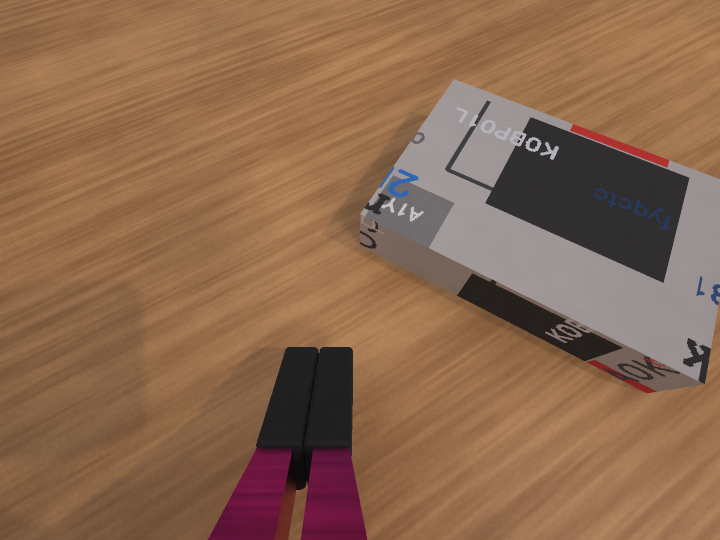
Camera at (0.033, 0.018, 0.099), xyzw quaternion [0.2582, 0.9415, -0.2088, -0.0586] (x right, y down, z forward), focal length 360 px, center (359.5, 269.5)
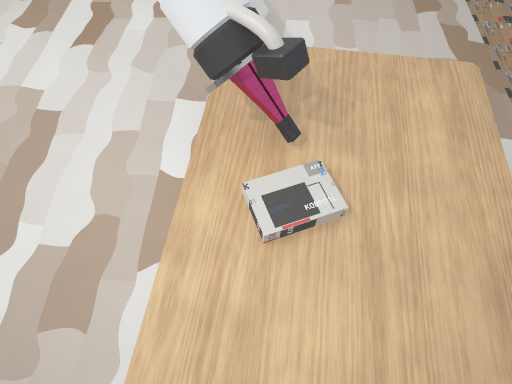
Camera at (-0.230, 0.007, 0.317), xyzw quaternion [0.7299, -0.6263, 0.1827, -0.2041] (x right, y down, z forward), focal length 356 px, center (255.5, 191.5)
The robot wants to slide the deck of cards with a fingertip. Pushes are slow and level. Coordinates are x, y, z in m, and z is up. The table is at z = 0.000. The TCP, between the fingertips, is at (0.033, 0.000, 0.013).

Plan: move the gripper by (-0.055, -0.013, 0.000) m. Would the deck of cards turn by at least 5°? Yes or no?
Yes
